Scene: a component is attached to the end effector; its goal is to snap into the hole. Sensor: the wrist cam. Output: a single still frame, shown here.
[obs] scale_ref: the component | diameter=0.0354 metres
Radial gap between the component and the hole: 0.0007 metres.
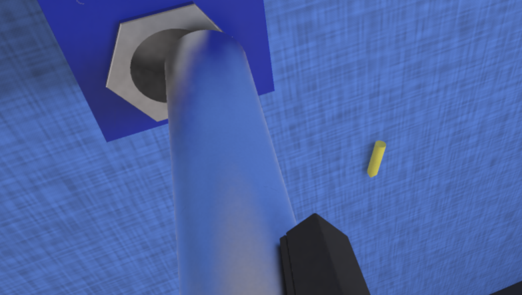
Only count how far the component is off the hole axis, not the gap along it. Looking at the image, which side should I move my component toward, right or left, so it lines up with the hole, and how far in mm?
Left, 13.0 mm

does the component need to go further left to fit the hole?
yes

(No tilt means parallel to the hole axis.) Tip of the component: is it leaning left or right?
Right.

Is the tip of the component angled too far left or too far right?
Too far right

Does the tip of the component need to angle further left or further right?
Further left
